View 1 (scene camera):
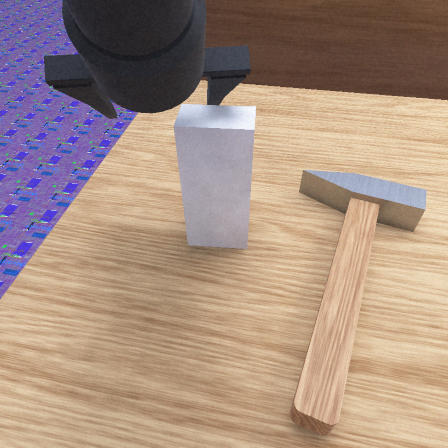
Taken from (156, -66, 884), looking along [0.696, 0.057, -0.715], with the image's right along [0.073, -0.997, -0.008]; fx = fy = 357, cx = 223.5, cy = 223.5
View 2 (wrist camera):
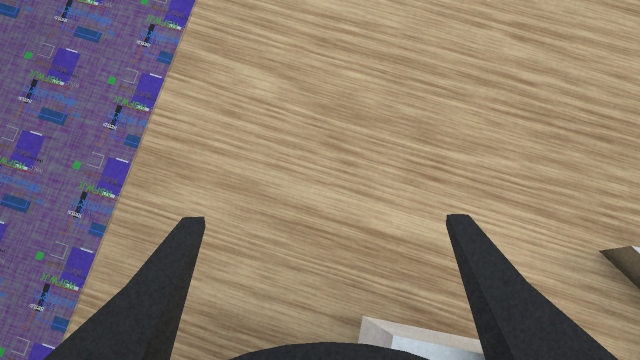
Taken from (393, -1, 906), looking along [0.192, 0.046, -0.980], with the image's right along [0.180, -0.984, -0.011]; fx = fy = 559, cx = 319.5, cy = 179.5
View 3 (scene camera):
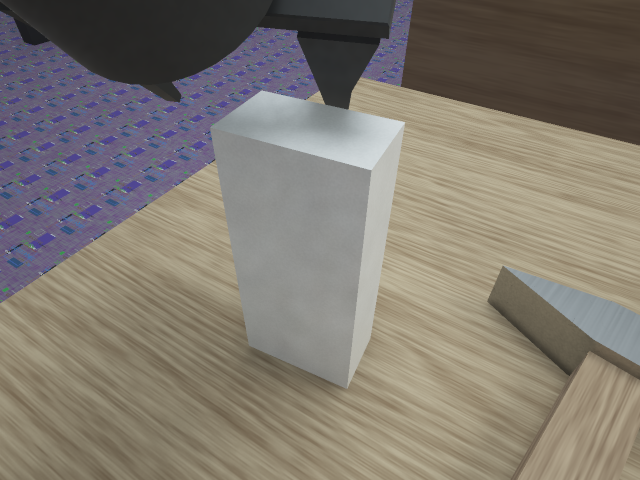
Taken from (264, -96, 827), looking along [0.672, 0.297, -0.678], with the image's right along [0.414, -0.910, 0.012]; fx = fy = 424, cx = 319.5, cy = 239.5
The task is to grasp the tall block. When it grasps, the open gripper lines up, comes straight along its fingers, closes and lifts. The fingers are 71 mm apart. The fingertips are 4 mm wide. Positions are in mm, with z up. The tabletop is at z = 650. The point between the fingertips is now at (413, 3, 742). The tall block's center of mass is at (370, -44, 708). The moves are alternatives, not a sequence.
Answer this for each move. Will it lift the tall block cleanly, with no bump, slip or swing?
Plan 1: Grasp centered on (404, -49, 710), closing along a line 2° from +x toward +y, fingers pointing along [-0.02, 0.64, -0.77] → No
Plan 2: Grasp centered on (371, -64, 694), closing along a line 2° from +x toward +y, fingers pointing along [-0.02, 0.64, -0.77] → Yes
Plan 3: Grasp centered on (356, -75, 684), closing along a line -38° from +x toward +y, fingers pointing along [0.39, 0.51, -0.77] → No
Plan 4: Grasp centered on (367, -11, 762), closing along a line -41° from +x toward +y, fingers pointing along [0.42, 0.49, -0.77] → No
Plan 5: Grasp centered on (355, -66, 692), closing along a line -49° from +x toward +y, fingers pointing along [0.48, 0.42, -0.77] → No
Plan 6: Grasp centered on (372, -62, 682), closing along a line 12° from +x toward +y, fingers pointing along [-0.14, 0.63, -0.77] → Yes
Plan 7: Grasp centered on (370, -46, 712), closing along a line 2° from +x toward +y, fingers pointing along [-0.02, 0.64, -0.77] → Yes
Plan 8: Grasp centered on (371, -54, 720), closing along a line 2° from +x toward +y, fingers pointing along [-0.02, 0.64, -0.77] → Yes
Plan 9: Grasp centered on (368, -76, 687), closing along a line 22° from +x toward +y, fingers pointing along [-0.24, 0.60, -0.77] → No
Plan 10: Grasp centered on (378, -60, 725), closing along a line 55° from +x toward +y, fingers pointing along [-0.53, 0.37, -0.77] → No
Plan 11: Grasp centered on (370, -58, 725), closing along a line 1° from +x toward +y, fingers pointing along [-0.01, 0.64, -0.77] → Yes
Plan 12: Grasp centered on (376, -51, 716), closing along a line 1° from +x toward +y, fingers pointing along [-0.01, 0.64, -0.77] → Yes
